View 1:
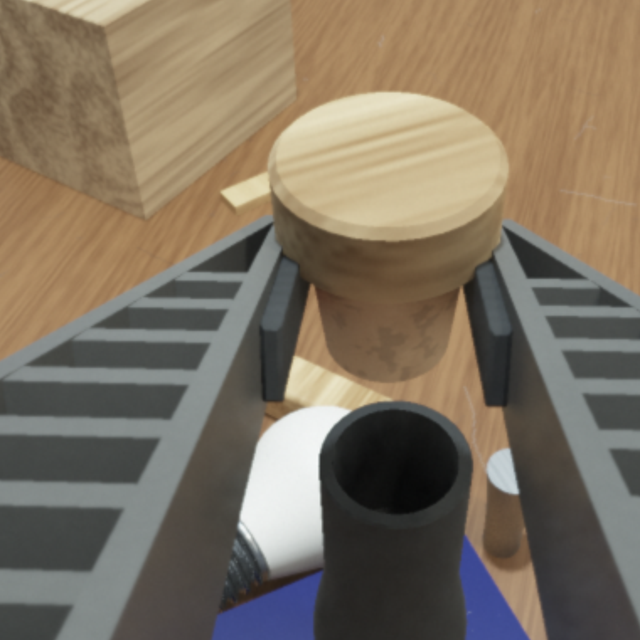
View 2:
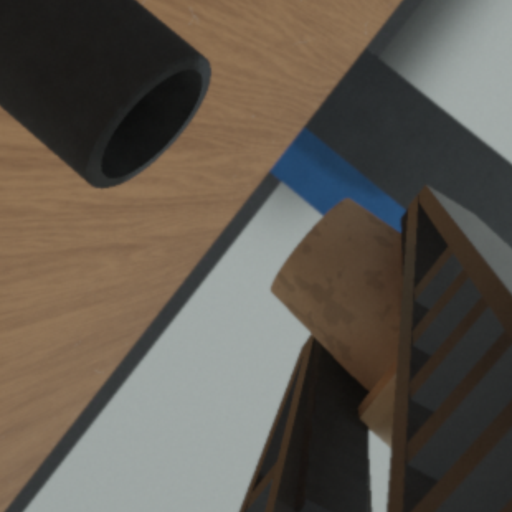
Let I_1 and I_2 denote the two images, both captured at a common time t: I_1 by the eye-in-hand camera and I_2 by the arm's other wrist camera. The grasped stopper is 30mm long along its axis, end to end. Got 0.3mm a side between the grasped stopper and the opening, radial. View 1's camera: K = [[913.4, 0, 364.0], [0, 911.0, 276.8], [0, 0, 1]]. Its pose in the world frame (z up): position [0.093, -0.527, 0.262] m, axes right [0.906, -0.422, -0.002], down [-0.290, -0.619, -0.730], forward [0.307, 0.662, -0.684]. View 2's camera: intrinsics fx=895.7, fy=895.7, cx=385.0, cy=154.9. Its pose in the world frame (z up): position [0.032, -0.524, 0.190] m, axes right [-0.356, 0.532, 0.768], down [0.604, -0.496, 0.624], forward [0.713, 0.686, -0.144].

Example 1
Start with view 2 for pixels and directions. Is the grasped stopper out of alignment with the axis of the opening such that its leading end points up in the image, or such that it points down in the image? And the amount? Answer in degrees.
0°

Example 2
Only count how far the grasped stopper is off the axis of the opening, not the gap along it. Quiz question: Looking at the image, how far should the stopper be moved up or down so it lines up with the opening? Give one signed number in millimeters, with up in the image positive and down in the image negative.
-1 mm

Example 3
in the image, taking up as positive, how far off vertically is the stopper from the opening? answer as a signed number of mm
+1 mm

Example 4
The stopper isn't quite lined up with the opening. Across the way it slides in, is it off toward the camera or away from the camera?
toward

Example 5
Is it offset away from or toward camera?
Toward

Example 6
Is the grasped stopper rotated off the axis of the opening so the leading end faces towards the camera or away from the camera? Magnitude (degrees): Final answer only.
1° away
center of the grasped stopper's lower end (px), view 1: (387,334)
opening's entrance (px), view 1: (395,459)
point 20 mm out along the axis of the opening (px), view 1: (398,375)
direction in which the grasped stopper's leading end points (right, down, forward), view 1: [0.01, 0.72, 0.70]
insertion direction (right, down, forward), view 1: [0.00, 0.73, 0.68]
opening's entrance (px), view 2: (153,124)
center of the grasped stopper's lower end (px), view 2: (311,245)
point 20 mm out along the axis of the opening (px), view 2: (258,213)
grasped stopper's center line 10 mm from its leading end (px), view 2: (366,291)
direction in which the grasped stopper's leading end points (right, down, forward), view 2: [-0.77, -0.62, 0.16]
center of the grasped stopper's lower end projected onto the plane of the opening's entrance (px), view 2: (157,115)
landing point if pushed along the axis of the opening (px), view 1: (384,461)

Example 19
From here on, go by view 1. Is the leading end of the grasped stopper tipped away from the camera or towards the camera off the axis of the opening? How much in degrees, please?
1° away
